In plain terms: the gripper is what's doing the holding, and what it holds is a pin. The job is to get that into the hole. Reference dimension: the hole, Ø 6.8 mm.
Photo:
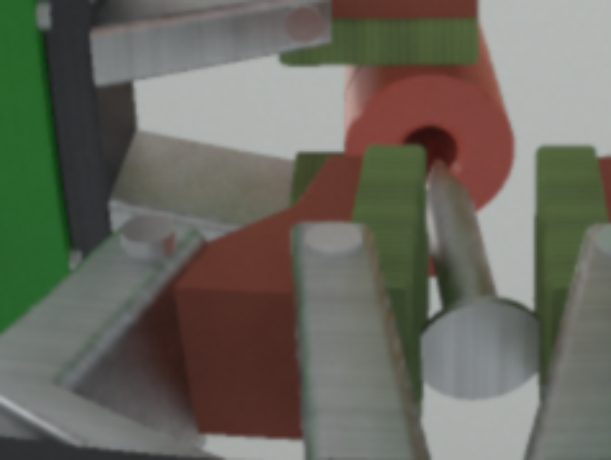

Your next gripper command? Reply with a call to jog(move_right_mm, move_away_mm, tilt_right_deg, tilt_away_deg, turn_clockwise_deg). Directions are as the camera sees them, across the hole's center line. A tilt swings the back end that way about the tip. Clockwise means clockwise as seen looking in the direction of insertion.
jog(-0.7, 4.3, -2, -5, 0)
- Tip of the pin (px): [437, 162]
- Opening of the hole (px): [430, 154]
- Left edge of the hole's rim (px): [401, 158]
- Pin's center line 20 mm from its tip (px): [463, 274]
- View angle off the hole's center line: 28°
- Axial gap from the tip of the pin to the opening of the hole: 10 mm
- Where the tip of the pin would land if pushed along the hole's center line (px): [431, 122]
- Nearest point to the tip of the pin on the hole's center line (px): [436, 196]
